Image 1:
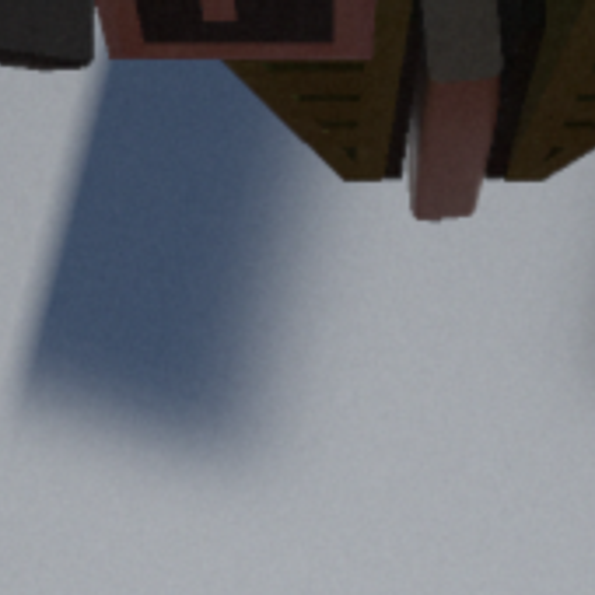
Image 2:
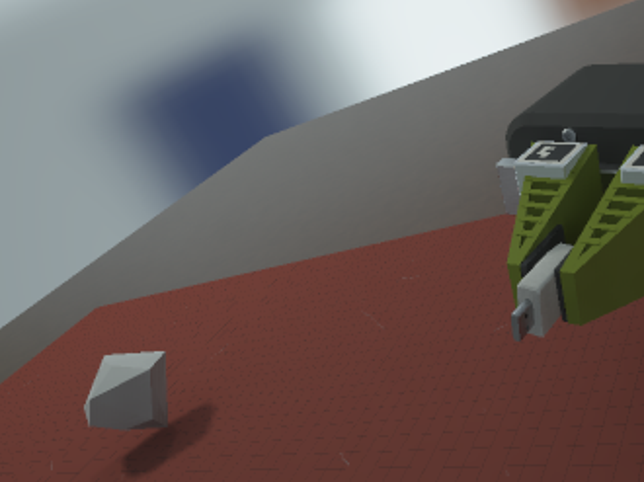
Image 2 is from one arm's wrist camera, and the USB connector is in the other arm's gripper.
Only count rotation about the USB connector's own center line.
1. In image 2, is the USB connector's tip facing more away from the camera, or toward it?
Toward

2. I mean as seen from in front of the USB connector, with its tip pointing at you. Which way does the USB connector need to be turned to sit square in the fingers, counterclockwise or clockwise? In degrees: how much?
5 deg counterclockwise

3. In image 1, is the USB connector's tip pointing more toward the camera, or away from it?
Away
